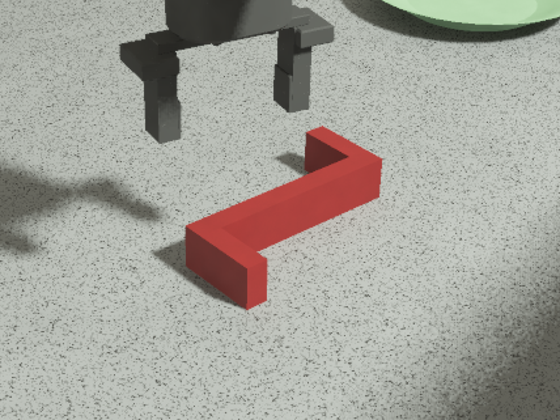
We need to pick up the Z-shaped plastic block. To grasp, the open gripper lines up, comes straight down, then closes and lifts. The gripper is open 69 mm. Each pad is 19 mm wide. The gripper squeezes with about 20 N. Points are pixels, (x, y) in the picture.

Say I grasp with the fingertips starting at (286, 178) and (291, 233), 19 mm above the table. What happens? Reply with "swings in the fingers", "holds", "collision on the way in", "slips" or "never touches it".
holds
